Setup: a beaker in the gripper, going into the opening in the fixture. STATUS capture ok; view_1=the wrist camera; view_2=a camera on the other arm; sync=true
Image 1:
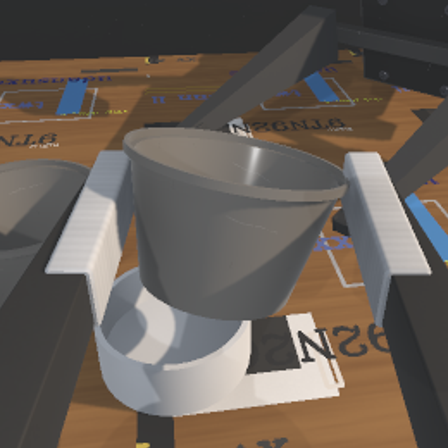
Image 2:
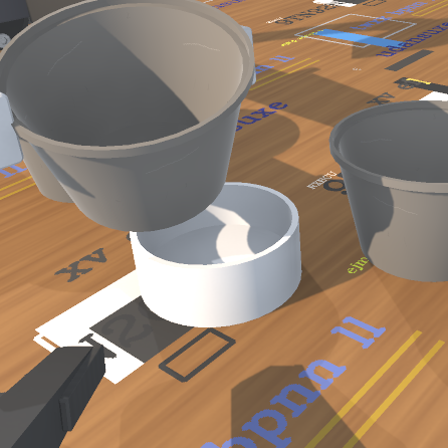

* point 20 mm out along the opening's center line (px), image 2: [206, 149]
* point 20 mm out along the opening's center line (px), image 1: [168, 248]
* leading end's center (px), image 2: [149, 172]
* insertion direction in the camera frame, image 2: [0.04, 0.88, 0.47]
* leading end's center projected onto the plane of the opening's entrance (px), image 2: [159, 228]
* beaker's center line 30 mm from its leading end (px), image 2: [127, 71]
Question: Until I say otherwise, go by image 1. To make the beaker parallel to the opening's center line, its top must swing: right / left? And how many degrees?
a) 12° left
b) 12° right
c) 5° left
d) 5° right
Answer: a
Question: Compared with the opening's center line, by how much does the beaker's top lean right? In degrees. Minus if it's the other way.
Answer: 12
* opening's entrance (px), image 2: [215, 220]
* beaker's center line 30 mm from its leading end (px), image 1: [237, 165]
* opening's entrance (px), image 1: [173, 307]
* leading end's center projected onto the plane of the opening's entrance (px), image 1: [215, 327]
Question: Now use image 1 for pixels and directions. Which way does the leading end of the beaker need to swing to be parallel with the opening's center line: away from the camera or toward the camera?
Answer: away
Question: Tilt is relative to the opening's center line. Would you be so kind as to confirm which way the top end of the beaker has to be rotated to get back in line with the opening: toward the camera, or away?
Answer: Toward
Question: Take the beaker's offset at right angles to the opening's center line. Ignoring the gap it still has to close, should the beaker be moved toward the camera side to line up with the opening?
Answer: No
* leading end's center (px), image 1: [214, 281]
